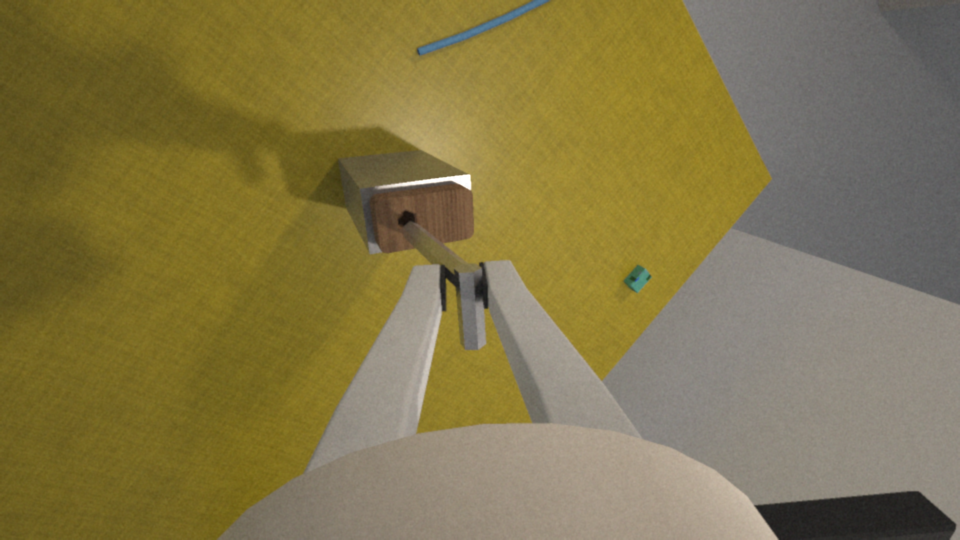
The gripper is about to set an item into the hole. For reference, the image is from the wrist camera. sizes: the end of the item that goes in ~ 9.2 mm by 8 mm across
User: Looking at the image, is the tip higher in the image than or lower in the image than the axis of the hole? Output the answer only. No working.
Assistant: Lower

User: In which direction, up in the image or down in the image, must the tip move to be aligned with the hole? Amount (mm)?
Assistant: 3 mm up

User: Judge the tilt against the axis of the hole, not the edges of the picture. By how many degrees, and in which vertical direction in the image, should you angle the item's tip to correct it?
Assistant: 3° up

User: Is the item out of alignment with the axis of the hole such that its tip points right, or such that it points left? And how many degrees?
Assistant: 1° left

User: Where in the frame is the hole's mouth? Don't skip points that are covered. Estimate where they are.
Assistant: (406, 220)

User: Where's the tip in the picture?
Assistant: (411, 230)

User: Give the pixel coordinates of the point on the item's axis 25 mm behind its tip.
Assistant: (427, 244)

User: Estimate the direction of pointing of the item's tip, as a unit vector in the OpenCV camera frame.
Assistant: [-0.41, -0.32, 0.85]

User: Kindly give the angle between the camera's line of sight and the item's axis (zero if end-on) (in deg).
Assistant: 21

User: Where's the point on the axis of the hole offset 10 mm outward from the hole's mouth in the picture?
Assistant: (412, 226)

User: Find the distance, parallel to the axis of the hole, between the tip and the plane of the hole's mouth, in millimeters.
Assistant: 6 mm

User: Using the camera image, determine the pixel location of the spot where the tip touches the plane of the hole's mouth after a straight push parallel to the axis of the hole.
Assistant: (407, 226)

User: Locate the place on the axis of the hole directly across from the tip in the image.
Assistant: (410, 224)

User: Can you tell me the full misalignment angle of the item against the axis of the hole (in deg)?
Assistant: 4
